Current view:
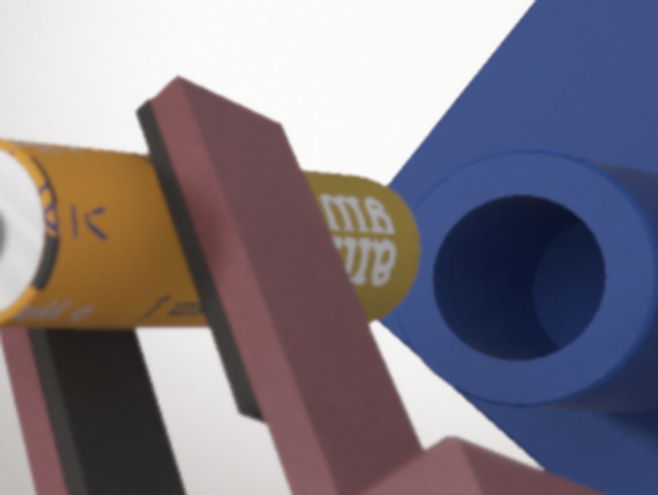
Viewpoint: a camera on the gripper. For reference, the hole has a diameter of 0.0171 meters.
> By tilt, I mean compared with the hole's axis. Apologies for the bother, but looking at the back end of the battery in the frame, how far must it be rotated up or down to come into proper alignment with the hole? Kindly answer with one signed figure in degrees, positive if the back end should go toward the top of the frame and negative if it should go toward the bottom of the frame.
+2°
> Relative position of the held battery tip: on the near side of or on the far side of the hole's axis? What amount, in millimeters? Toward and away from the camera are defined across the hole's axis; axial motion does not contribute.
0 mm
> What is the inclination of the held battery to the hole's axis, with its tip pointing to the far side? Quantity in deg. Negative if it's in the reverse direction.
1
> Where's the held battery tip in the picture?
[345, 251]
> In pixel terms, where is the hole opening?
[515, 277]
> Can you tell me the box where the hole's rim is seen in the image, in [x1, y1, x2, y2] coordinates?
[432, 194, 605, 360]
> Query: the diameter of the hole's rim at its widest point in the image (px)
174 px
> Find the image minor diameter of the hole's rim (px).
165 px
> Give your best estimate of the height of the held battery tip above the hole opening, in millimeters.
32 mm
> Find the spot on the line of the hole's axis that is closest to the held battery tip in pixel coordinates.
[342, 256]
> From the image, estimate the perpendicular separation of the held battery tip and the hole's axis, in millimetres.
1 mm
